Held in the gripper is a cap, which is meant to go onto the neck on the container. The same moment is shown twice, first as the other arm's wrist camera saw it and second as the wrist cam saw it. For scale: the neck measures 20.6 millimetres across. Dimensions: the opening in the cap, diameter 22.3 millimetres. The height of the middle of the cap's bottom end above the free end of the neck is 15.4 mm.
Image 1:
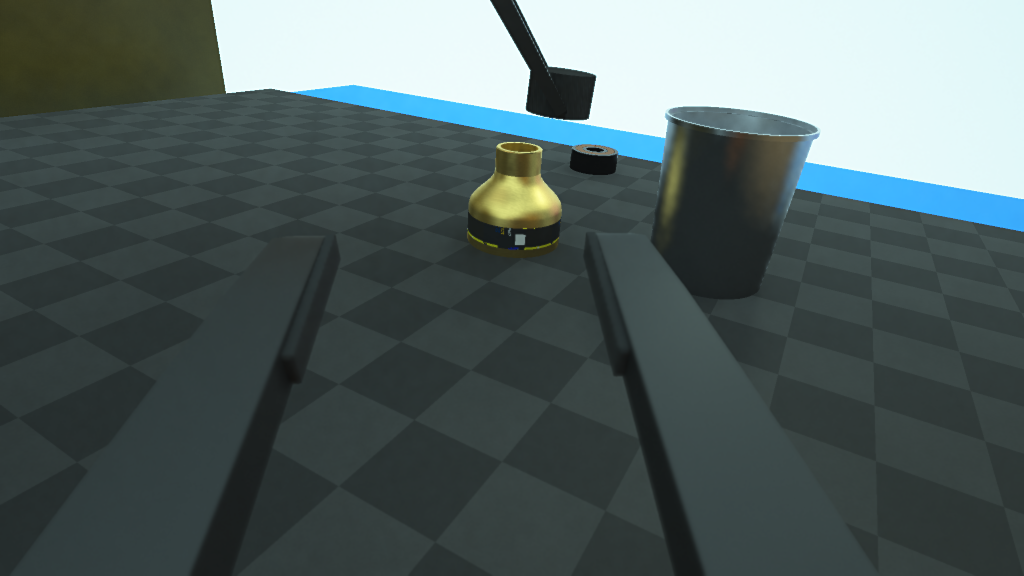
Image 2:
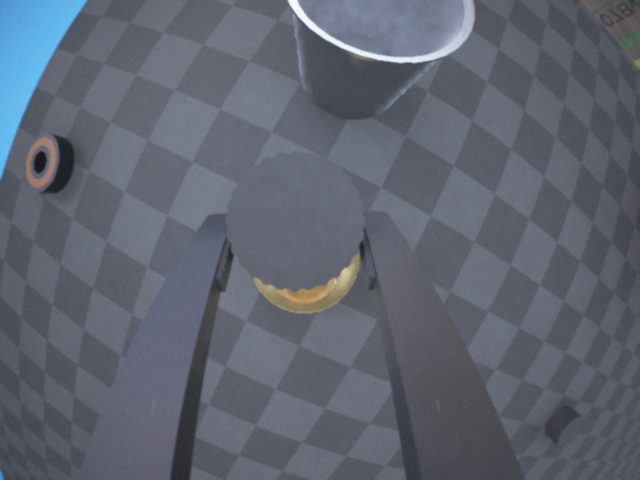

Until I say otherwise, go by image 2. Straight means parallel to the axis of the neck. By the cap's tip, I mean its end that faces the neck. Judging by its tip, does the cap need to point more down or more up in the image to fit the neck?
up
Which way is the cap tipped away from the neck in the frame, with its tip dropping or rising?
dropping
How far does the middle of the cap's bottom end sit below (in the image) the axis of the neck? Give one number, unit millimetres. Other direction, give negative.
-15
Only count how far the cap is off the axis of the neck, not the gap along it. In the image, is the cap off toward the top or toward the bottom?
Top
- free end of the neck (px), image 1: [519, 147]
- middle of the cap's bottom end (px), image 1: [557, 113]
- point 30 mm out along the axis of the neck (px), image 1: [524, 75]
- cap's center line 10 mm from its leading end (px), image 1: [560, 89]
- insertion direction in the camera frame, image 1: [-0.07, 0.89, 0.46]
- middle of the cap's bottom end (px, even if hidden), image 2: [297, 223]
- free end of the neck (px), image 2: [304, 272]
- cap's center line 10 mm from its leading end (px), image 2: [296, 222]
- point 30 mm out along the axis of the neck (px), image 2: [304, 298]
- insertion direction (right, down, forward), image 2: [-0.06, -0.08, 0.99]
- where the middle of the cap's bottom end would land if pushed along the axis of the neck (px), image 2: [298, 222]
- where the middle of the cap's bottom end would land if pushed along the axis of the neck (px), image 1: [553, 149]
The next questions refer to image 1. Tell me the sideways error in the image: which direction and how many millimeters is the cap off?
Right, 15 mm
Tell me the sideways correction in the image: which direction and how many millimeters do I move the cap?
Left, 15 mm
